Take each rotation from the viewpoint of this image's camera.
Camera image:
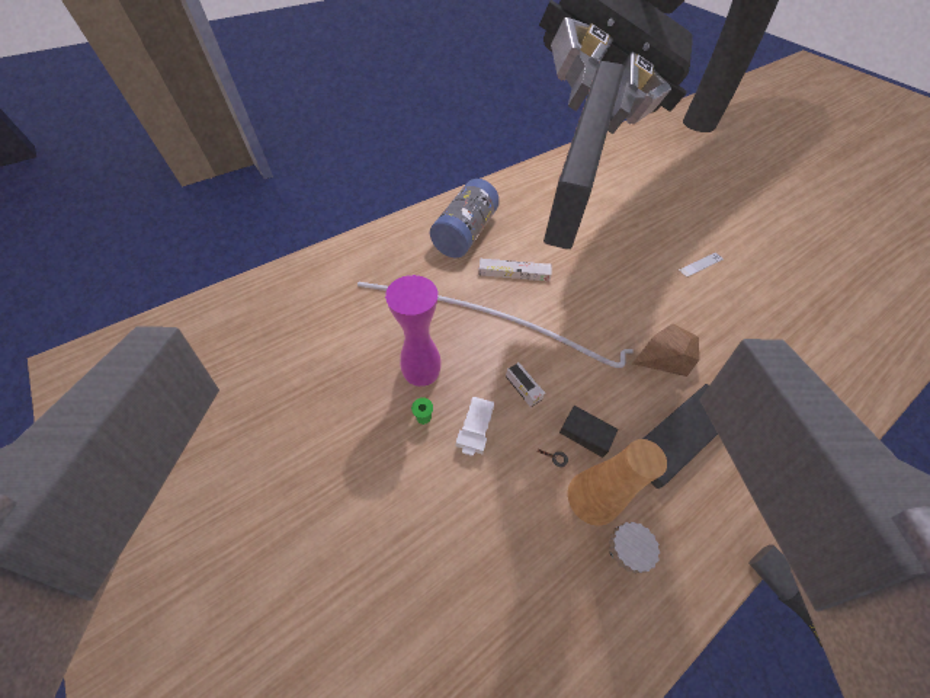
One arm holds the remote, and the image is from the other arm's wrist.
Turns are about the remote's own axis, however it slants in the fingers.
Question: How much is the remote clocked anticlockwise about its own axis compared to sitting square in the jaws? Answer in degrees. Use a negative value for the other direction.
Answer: +20
